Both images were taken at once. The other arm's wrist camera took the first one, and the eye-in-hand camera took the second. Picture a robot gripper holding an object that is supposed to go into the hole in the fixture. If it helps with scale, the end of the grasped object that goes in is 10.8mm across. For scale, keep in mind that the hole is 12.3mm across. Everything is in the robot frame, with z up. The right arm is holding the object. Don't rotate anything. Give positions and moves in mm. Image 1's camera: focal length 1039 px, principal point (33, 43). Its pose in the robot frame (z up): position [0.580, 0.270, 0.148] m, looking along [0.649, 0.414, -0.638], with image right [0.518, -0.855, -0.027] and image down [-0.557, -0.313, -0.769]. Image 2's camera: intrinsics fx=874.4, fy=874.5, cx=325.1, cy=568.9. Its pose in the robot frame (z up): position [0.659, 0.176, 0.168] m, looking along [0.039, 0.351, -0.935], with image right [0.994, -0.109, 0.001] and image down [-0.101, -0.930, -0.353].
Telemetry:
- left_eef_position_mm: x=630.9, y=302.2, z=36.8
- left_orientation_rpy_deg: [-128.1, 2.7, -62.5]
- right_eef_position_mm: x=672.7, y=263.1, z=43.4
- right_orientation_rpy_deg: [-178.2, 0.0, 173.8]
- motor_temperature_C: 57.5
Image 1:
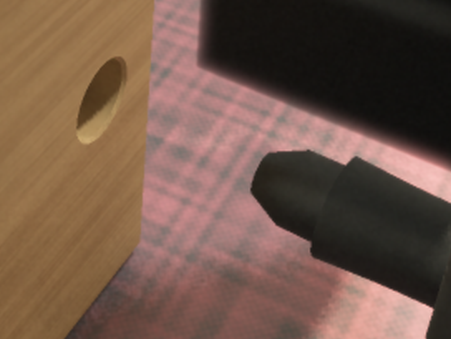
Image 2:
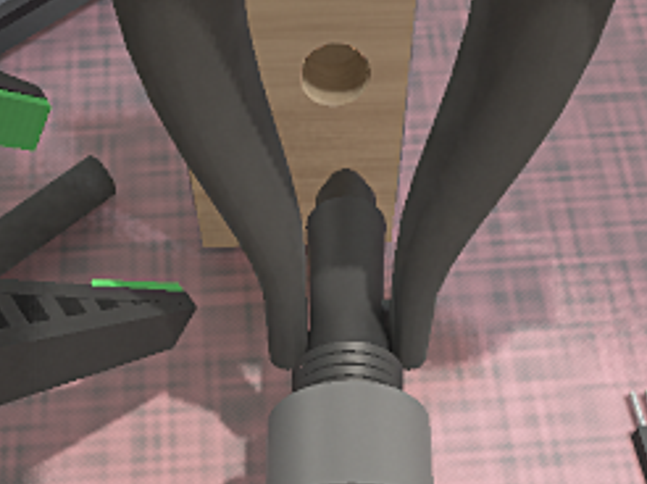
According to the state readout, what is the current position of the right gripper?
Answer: x=672.7, y=263.1, z=43.4
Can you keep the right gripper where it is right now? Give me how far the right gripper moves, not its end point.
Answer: x=0.0, y=0.0, z=0.0
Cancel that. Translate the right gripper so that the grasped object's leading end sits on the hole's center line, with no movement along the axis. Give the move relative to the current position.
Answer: x=-0.9, y=0.1, z=1.3
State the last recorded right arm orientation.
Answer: [-178.2, 0.0, 173.8]
